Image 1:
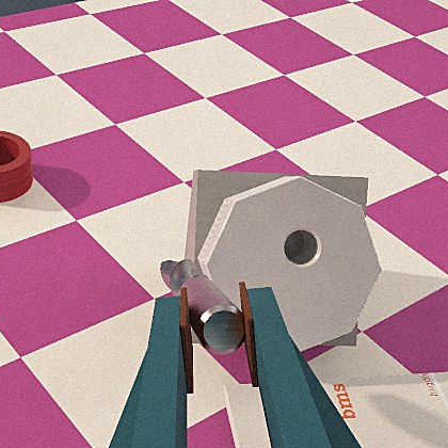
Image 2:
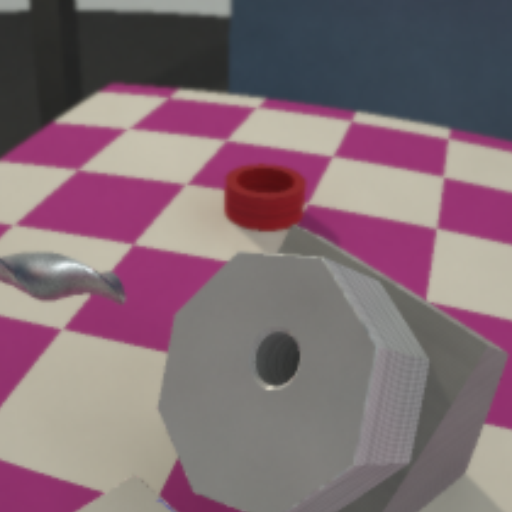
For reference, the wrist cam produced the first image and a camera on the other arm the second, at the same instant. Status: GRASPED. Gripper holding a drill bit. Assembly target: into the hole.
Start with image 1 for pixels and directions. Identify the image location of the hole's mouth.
[301, 247]
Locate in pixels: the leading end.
[176, 269]
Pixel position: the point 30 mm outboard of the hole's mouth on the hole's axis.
[329, 256]
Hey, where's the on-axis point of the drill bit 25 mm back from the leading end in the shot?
[188, 285]
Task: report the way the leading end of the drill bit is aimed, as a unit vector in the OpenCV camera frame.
[-0.16, -0.21, 0.96]
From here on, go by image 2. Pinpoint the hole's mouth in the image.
[274, 358]
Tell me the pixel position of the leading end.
[114, 287]
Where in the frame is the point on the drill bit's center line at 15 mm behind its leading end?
[57, 278]
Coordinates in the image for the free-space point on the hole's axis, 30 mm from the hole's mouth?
[155, 336]
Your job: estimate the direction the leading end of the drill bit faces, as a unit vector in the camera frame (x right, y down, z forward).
[0.61, 0.04, 0.79]
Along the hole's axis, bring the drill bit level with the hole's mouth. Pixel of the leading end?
[149, 295]
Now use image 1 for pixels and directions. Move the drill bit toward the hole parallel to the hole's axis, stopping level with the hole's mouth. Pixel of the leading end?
[174, 265]
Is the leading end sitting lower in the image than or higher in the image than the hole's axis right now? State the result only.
lower
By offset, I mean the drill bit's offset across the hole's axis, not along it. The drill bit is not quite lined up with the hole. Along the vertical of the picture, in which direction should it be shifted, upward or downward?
Upward
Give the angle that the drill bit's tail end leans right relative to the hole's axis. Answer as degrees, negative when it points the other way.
2
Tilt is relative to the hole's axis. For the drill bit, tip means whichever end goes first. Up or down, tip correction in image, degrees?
Down 3°
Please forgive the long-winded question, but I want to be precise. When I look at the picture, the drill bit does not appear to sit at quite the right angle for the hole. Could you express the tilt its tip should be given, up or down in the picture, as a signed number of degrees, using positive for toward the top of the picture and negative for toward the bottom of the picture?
-3°
